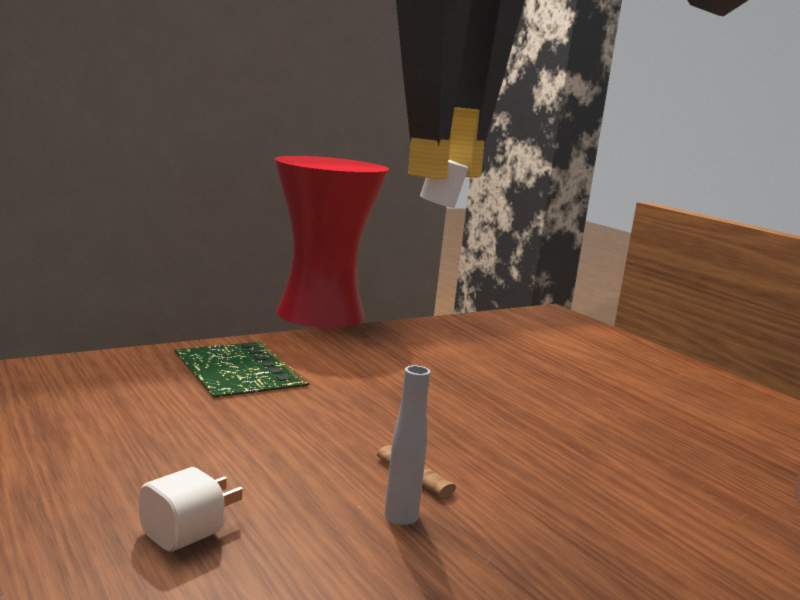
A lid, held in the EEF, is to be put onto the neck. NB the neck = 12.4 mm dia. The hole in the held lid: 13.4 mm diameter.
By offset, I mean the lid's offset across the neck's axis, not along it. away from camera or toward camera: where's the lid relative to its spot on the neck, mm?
away from camera, 8.6 mm

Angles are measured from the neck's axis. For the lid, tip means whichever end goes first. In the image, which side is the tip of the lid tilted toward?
Left

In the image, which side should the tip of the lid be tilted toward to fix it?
Right
